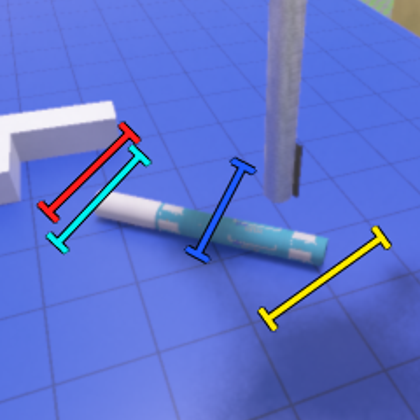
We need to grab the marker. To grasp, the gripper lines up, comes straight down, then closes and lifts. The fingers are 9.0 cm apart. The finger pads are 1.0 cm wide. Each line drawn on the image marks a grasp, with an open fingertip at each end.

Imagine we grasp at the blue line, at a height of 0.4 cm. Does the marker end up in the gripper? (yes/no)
yes
